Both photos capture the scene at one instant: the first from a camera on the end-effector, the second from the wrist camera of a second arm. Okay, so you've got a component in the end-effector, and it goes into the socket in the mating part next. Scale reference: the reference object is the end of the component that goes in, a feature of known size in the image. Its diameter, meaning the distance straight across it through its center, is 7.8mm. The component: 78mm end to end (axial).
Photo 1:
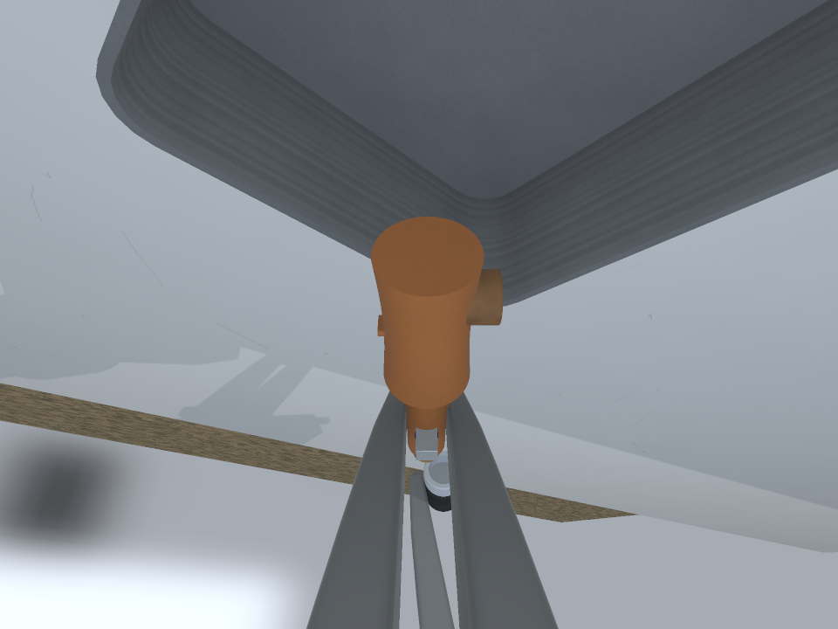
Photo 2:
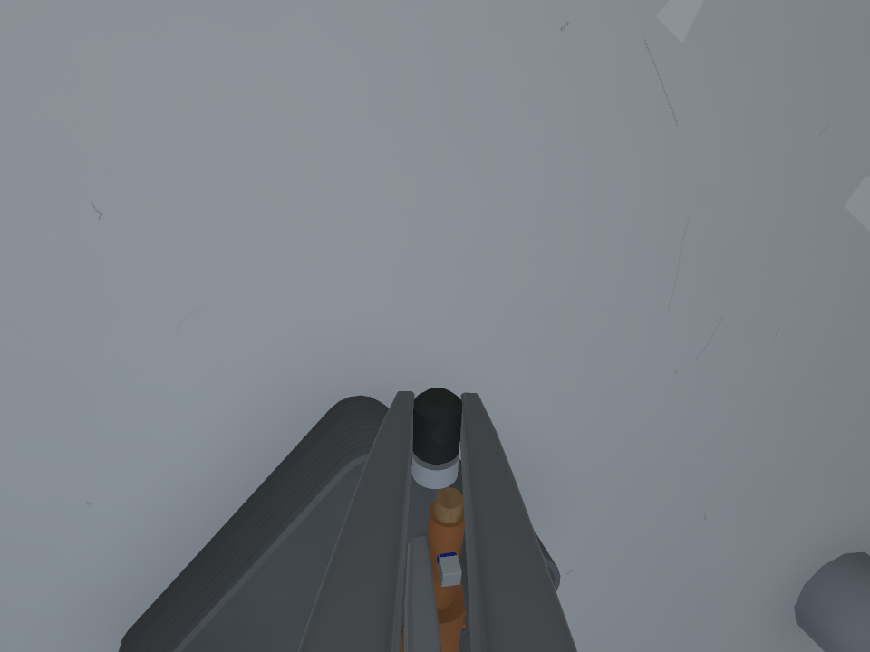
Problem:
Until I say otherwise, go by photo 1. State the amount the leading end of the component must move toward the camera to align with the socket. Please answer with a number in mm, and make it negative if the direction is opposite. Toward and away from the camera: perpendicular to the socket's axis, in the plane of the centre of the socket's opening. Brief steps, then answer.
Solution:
Photo 1: tip at [426, 449], socket at [443, 469]
Photo 2: tip at [449, 497], socket at [434, 473]
Let g be the gap along the axis, d the offset away from photo 1's camera, and s the offset to the right in photo 1
s ≈ -4.8 mm
In photo 1 it looks 5.2 mm out along the axis: 0.34 g + 0.94 d + 0.04 s = 5.2
In photo 2 it looks 6.1 mm out along the axis: 0.73 g - 0.67 d + 0.15 s = 6.1
Solving: g = 11.0 mm, d = 1.8 mm
=> 1.8
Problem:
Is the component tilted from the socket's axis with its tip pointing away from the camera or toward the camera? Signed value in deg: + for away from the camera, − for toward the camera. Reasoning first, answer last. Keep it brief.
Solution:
If it were straight, the component would be seen about 22° from end-on
It's seen about 25° from end-on
Its rear end leans 25 - 22 = 3° away from the camera, so its tip points toward the camera
=> -3
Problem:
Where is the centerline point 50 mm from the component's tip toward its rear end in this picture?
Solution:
[426, 348]
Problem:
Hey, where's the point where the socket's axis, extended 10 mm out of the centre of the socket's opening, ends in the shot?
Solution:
[443, 456]
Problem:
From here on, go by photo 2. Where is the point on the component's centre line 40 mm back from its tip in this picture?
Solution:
[438, 589]
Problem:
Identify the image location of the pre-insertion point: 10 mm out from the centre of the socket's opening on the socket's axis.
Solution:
[433, 501]
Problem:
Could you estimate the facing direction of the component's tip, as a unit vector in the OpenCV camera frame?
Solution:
[0.06, -0.87, -0.49]
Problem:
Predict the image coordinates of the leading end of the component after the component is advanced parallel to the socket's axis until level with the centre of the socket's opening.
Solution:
[451, 466]
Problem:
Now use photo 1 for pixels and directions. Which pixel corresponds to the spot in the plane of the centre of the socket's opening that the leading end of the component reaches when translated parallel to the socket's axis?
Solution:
[427, 464]
